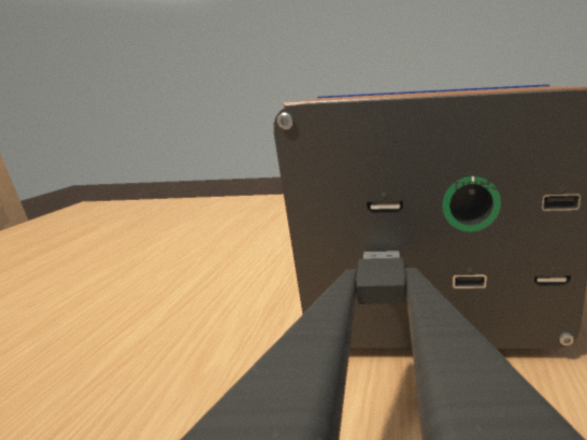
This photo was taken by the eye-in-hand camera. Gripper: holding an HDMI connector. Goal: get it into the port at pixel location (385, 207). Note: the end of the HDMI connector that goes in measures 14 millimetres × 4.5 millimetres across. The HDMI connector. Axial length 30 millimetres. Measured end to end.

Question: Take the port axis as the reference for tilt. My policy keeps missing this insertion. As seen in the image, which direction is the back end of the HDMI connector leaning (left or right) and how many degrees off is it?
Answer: Right, 5 degrees
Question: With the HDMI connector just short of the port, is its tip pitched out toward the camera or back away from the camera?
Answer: Back away from the camera
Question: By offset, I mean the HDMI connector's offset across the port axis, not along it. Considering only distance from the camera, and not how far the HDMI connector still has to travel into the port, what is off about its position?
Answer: It is too far from the camera
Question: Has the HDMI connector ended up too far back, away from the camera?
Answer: Yes
